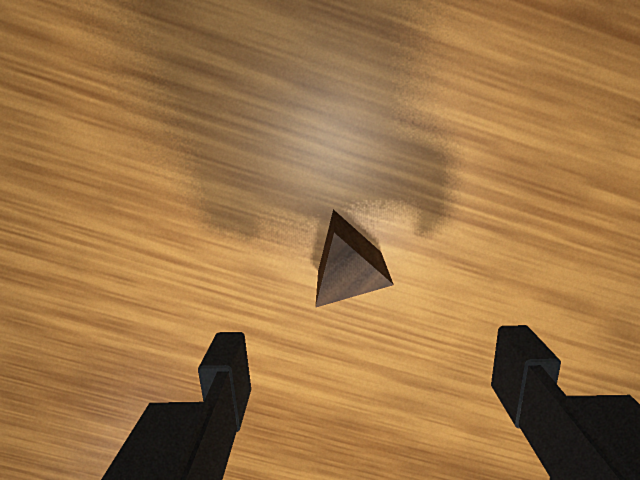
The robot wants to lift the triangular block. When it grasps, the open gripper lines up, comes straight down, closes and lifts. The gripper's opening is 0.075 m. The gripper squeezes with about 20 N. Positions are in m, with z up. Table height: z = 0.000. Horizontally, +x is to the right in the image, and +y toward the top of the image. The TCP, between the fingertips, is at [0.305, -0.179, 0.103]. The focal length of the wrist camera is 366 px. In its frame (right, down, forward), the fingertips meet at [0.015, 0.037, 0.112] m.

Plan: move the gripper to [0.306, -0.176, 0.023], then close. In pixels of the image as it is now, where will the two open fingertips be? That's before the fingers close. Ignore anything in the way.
[282, 259] and [429, 255]

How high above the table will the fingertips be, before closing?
0.023 m

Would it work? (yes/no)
yes

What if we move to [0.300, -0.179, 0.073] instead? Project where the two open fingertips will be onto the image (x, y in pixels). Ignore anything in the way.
[252, 312] and [447, 307]

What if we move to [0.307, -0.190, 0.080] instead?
[267, 349] and [467, 345]

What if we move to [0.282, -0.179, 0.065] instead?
[211, 302] and [395, 297]

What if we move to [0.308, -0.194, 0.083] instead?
[269, 362] and [471, 358]

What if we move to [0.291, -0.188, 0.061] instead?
[236, 316] and [413, 312]
